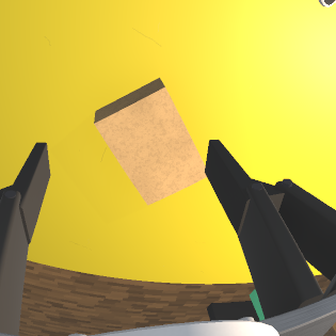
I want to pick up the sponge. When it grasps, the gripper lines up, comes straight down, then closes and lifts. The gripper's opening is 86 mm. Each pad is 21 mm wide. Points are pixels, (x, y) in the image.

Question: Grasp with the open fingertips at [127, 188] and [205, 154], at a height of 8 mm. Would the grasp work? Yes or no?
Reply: Yes
